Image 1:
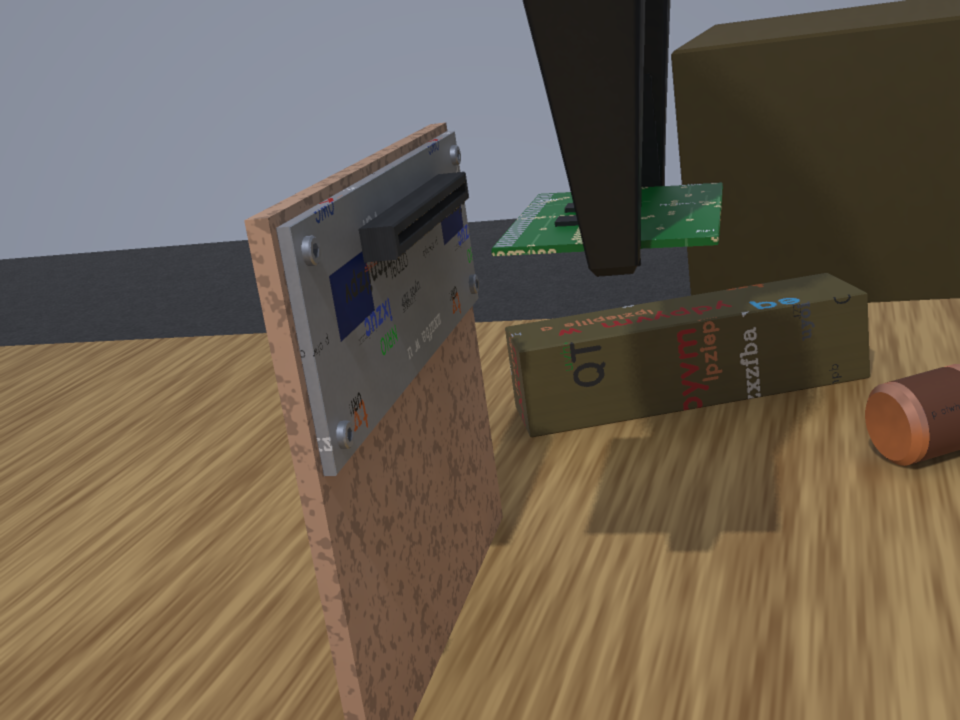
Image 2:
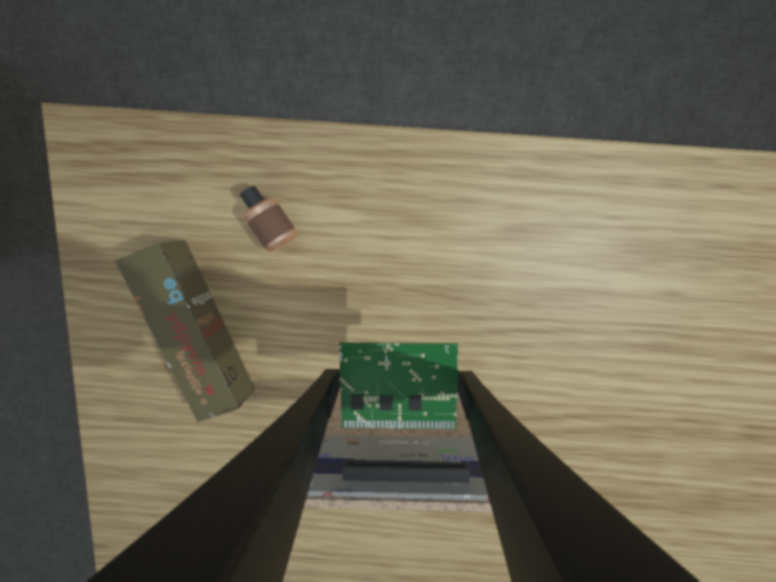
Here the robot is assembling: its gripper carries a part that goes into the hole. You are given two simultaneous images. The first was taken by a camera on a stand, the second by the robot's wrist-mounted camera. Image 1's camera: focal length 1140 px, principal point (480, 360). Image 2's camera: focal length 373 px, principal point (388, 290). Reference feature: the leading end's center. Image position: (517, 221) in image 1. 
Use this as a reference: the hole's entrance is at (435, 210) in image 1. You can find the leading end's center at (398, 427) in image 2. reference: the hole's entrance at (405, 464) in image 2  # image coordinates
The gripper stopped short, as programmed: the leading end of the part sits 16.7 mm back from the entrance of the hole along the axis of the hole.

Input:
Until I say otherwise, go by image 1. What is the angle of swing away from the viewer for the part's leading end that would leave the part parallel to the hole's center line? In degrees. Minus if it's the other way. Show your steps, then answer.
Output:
If it were straight, the part would be seen about 78° from end-on
It's seen about 79° from end-on
Its back end leans 79 - 78 = 1° away from the viewer, so its leading end points toward the viewer
Answer: 1

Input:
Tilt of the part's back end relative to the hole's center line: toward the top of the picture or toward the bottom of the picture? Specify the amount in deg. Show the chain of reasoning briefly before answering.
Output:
Leading end at (517, 221)
30 mm back along its center line: (657, 214)
If it were straight, that would be at (656, 209)
The difference has a component of 5.0 px toward the bottom of the picture
At about 4.79 px/mm, that's 5.0 / 4.79 = 1.0 mm
Its back end leans asin(1.0 / 30) = 2° that way, so its leading end points toward the top of the picture
Answer: 2° down

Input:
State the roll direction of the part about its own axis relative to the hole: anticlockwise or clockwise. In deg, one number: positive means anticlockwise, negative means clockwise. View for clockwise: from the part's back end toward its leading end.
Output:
0

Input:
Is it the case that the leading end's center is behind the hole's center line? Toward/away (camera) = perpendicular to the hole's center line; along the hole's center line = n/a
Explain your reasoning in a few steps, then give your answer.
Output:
Image 1: leading end at (517, 221), hole at (435, 210)
Image 2: leading end at (398, 427), hole at (405, 464)
Let g be the gap along the axis, d the offset away from image 1's camera, and s the offset downward in image 1
s ≈ 4.0 mm
In image 1 it looks 17.3 mm out along the axis: 0.96 g + 0.28 d = 17.3
In image 2 it looks -3.7 mm across the axis (right is positive): -0.99 d + 0.16 s = -3.7
Solving: g = 16.7 mm, d = 4.4 mm
Answer: yes
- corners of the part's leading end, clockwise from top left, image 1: (537, 194), (538, 201), (492, 255), (491, 247)
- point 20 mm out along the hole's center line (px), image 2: (406, 427)
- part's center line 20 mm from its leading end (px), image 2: (398, 389)
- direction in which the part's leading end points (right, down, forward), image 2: [0.01, 0.98, 0.17]
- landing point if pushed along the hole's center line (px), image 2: (398, 458)
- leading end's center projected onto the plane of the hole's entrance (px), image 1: (443, 228)

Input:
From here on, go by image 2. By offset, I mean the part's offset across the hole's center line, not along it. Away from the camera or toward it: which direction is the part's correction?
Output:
Toward the camera.

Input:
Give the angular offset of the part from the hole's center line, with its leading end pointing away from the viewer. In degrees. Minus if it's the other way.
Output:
-2
